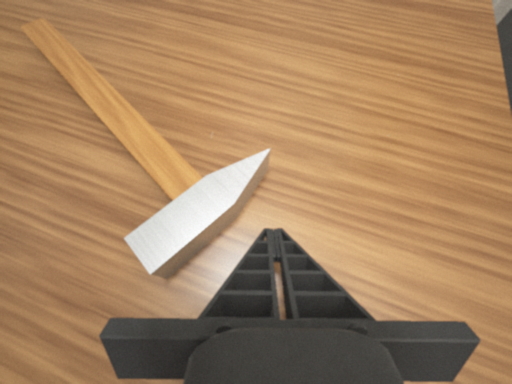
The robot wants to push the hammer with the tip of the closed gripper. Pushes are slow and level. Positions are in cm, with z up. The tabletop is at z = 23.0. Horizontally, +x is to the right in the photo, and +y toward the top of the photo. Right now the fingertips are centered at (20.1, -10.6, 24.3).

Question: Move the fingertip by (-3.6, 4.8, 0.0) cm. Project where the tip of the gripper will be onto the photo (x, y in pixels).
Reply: (213, 155)

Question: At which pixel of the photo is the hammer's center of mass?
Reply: (183, 192)

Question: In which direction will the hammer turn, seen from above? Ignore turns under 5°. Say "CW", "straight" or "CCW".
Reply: CCW

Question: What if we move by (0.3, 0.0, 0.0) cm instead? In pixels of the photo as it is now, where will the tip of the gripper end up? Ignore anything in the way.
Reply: (277, 231)

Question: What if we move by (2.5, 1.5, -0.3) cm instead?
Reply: (315, 206)

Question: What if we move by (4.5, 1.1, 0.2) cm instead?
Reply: (353, 210)

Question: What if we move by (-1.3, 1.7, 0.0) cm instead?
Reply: (249, 201)

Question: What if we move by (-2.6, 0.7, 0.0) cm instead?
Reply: (225, 217)
